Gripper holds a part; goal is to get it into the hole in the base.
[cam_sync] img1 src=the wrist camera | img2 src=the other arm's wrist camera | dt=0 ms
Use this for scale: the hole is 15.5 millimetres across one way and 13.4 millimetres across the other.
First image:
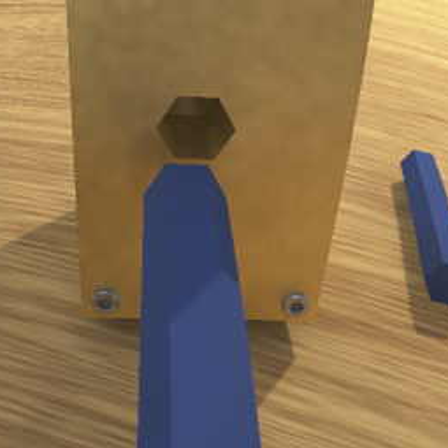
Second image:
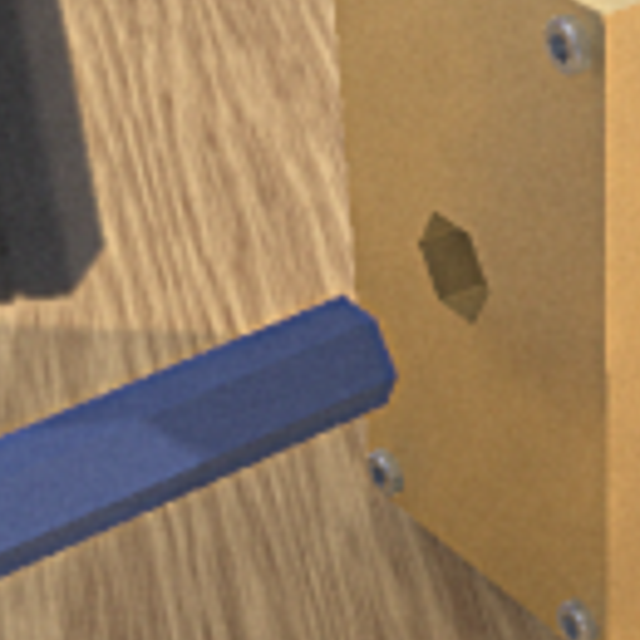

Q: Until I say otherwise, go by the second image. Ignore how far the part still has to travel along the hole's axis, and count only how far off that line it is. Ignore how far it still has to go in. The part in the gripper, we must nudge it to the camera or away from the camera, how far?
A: To the camera, 7 mm.

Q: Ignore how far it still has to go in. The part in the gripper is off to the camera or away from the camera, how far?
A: Away from the camera, 7 mm.

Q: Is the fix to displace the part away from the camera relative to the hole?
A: No

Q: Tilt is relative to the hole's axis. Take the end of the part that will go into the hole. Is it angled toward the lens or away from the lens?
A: Toward the lens

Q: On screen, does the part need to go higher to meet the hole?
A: Yes

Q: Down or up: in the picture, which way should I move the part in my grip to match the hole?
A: up

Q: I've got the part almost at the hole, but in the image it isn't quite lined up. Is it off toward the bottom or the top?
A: bottom
